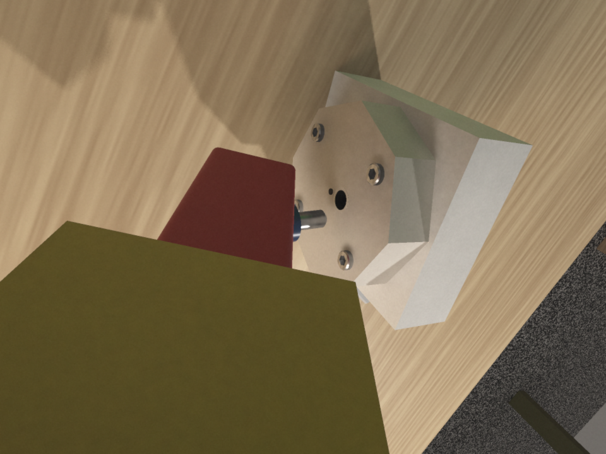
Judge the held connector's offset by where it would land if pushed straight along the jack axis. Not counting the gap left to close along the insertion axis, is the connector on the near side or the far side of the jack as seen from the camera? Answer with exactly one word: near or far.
far

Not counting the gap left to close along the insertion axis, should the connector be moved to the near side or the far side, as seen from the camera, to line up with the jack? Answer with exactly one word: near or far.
near

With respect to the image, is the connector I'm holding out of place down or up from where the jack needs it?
down

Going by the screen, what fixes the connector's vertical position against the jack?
Bring it higher

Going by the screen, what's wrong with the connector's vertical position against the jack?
It's low

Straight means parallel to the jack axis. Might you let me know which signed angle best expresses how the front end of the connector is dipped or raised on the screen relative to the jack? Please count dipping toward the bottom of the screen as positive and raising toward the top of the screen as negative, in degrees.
-5.7°

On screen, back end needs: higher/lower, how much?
Higher, 5.7°
